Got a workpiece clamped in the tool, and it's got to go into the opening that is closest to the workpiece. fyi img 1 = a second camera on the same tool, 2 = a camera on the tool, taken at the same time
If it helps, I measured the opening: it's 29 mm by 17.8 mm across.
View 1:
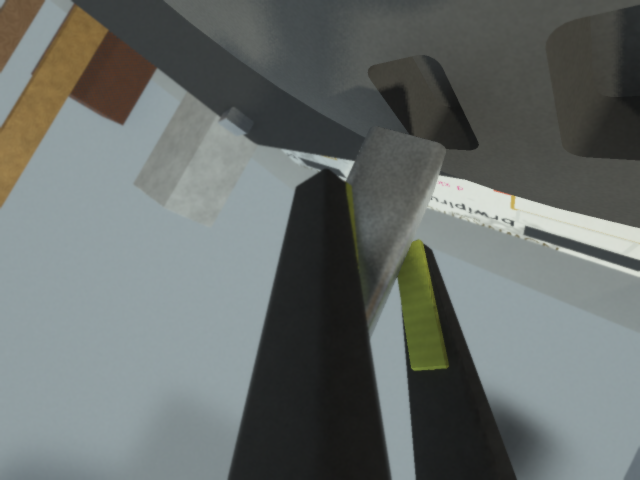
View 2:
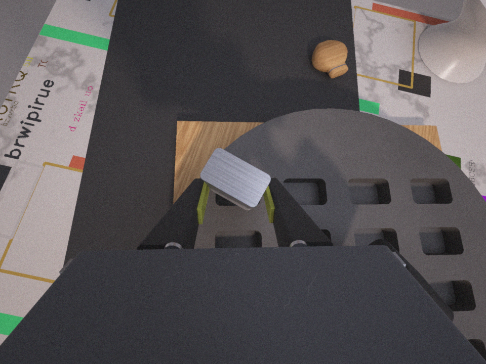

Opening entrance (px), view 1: (424, 111)
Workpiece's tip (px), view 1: (405, 164)
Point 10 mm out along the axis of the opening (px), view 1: (403, 149)
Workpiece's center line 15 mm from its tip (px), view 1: (379, 224)
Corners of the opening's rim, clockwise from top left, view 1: (361, 67), (434, 51), (482, 151), (418, 147)
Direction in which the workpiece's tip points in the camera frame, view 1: [0.41, -0.91, 0.06]
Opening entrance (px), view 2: (237, 191)
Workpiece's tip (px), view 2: (235, 189)
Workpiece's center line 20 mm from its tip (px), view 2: (235, 185)
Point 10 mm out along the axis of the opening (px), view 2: (238, 189)
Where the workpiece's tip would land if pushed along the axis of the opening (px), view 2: (234, 193)
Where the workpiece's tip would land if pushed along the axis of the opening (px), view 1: (431, 116)
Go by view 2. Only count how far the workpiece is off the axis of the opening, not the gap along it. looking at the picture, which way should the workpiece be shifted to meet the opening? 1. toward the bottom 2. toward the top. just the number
2
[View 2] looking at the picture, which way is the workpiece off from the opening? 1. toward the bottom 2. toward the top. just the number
1
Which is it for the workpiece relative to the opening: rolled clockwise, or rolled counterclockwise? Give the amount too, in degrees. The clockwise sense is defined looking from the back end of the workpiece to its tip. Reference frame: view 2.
30 degrees clockwise
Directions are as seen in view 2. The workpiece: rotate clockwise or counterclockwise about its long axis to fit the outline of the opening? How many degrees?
30 degrees counterclockwise
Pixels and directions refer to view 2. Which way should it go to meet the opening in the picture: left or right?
Right
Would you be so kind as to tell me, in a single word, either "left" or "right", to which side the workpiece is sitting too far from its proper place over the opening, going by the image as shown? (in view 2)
left
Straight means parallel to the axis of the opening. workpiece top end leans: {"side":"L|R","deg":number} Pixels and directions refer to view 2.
{"side":"L","deg":2}
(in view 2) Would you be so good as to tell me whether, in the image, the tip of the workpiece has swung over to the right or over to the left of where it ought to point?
It has swung 2° over to the right.
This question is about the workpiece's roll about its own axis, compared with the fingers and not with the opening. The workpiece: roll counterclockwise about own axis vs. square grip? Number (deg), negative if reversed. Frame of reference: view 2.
-30
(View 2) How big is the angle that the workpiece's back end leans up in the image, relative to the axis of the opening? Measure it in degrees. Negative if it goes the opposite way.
-4
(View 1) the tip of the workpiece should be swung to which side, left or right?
right
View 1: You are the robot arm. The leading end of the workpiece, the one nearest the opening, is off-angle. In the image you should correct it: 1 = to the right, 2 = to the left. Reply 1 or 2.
1
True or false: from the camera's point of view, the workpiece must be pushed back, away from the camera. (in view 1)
False
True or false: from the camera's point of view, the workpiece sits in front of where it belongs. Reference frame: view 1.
False
